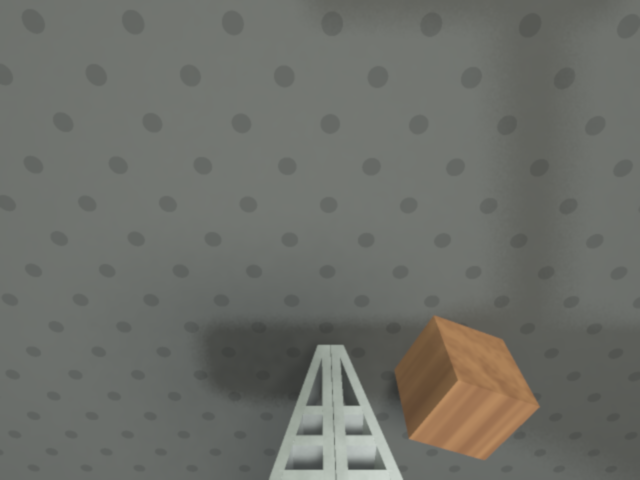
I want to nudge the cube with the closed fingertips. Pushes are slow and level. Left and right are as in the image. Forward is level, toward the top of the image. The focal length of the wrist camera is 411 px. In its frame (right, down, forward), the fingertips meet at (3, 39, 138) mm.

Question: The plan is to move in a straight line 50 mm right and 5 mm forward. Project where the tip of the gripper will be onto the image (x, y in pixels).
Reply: (482, 346)

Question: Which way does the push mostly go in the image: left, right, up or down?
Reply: right

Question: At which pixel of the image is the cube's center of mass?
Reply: (458, 386)

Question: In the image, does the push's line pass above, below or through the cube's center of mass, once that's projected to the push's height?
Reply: Above it

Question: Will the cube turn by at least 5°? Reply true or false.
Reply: true

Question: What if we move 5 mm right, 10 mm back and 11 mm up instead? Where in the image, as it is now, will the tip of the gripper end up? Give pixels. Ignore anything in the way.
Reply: (347, 403)
